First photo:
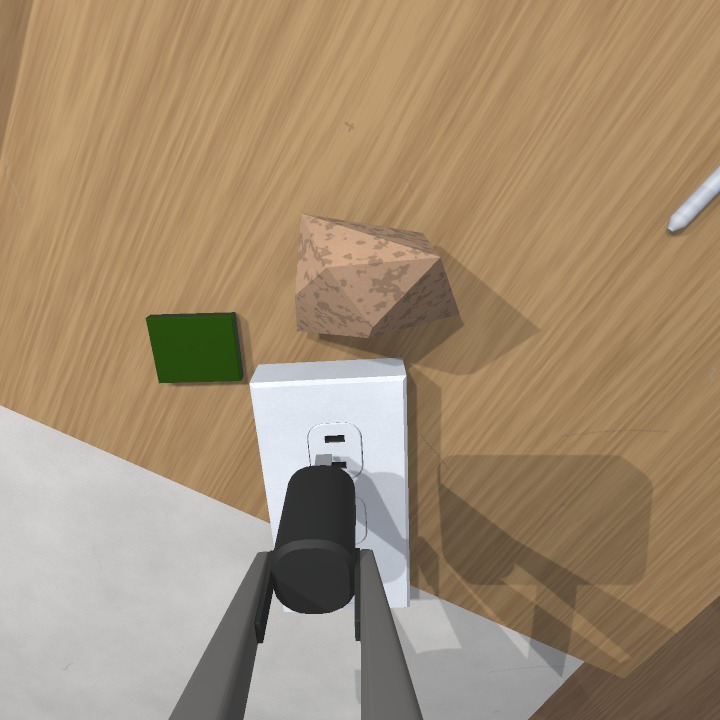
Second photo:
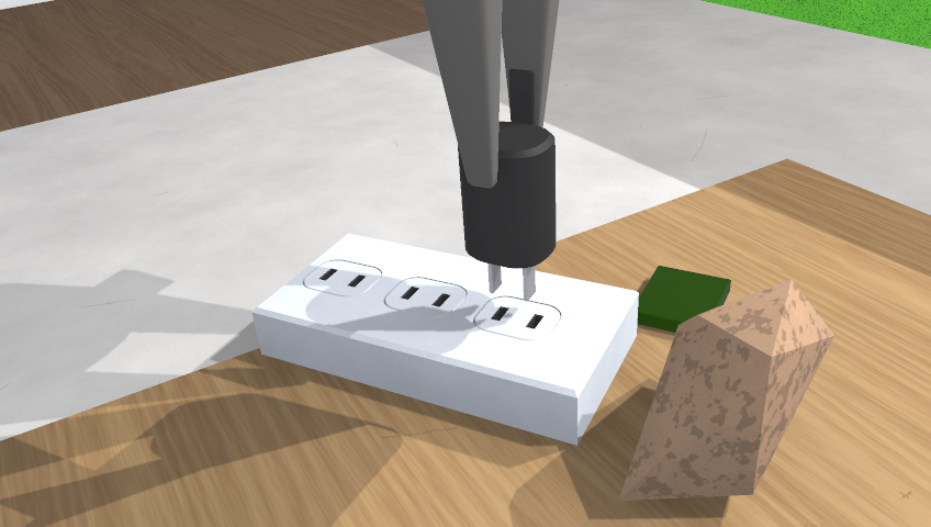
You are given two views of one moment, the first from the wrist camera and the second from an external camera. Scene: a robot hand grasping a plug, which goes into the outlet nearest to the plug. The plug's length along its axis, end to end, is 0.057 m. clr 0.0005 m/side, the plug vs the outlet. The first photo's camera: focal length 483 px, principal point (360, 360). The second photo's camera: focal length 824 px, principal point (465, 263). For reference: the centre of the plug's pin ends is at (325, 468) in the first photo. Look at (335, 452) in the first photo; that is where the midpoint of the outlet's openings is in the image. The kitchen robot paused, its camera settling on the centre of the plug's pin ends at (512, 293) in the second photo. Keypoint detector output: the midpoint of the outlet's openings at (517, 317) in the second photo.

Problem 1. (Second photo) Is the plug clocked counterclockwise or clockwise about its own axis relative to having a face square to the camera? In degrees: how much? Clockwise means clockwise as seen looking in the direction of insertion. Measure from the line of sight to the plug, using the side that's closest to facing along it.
27° clockwise
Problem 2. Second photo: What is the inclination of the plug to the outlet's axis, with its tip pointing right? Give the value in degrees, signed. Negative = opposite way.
0
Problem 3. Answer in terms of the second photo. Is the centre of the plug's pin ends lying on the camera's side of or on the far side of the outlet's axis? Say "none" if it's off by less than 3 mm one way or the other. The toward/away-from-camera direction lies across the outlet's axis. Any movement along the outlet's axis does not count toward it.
Far side
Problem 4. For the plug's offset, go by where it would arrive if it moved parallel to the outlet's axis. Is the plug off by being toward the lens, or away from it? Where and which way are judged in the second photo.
Away from the lens, 5.3 mm.
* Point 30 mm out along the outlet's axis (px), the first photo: (332, 499)
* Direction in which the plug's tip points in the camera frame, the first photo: [-0.01, -0.38, 0.93]
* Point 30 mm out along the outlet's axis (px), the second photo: (514, 239)
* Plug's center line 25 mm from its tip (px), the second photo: (509, 227)
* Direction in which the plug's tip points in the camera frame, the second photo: [0.06, 0.86, 0.51]
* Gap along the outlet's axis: 6.4 mm
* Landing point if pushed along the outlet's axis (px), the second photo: (513, 308)
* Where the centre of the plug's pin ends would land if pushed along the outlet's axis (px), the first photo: (326, 459)
